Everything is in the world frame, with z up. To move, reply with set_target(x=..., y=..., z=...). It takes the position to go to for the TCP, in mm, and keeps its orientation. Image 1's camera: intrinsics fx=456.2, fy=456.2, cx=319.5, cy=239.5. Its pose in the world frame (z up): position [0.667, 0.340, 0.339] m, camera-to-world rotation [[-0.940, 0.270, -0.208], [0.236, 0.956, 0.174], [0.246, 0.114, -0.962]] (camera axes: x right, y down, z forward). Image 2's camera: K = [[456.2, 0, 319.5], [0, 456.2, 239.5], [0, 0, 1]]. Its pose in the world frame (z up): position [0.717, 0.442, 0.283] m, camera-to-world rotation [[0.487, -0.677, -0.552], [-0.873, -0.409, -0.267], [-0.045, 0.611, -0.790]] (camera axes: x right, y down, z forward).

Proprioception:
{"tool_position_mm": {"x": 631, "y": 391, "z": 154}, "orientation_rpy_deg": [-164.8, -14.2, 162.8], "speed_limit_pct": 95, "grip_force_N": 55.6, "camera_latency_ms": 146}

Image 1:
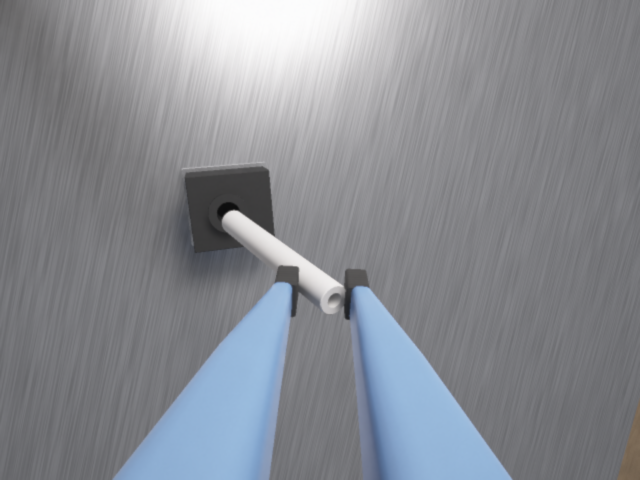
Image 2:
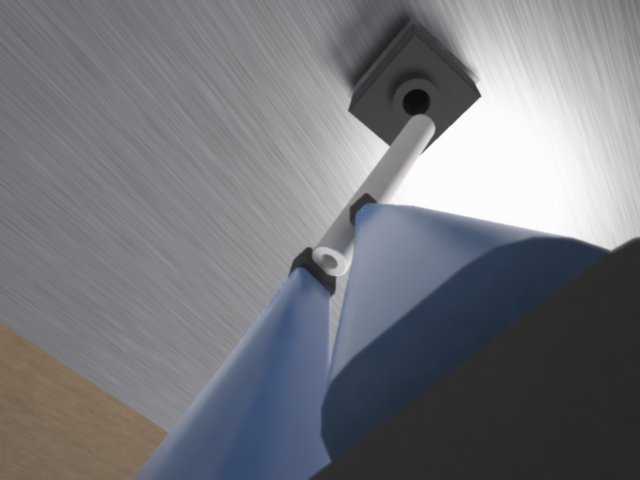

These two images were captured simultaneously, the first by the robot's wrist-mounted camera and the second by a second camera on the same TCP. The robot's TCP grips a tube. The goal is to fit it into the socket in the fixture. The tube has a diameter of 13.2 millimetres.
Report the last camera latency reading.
146 ms
